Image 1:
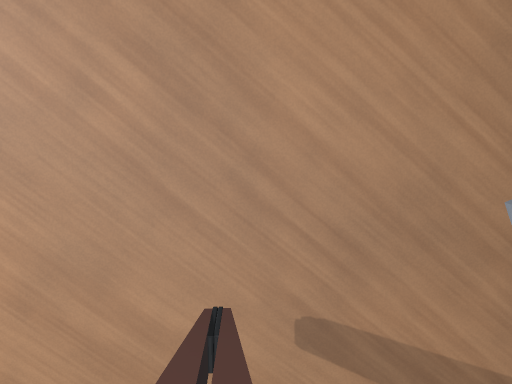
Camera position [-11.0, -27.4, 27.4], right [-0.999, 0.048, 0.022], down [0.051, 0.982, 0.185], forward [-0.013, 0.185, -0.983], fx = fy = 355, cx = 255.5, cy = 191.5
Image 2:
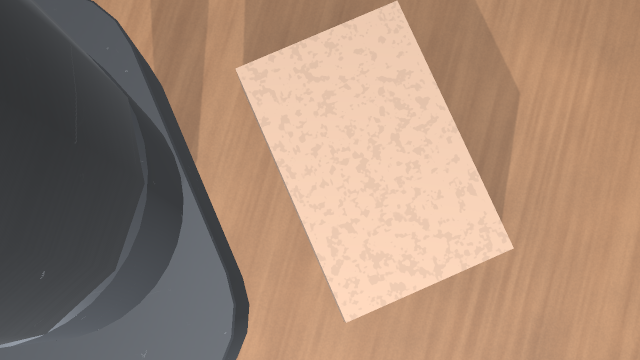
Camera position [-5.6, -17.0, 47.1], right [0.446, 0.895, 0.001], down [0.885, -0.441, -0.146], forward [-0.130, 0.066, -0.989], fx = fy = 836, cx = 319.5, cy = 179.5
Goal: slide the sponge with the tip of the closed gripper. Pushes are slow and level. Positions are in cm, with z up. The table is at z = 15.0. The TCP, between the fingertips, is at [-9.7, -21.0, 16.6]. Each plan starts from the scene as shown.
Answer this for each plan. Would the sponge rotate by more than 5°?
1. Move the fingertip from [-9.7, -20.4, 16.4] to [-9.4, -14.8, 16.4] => No
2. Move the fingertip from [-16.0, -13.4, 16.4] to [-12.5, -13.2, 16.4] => No
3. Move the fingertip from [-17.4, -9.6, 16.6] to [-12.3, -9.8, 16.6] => Yes
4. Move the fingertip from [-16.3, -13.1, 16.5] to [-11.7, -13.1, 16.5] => No
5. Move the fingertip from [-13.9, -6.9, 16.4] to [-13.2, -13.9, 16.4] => Yes
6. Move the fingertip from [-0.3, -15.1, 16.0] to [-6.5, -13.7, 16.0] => No
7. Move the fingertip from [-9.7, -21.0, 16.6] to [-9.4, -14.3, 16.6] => No
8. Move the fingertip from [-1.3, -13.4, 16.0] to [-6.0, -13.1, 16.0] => No
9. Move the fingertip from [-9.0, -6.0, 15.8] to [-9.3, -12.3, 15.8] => No
